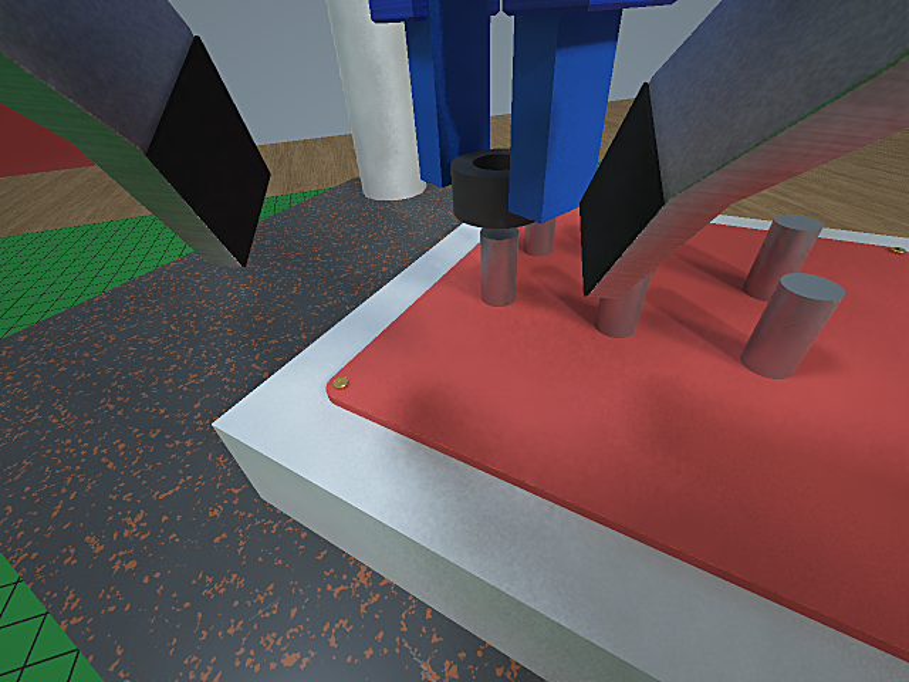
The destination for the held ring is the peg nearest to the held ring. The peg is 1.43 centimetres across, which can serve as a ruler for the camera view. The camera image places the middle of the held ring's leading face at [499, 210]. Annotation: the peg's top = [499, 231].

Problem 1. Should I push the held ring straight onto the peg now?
No. Move the held ring 2 mm to the near side. Then slide it straight on.
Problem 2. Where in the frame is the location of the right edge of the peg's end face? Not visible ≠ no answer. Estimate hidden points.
[519, 231]
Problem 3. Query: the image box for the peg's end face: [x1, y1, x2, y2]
[480, 223, 519, 239]
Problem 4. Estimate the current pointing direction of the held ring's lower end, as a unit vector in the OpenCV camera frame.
[0.05, 0.77, 0.63]
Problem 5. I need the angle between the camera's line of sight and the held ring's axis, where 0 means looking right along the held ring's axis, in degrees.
69 degrees
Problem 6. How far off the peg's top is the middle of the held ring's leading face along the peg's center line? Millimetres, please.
7 mm
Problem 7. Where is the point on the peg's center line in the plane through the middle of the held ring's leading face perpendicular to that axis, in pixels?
[499, 212]
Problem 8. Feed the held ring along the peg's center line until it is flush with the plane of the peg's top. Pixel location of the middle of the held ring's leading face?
[499, 229]
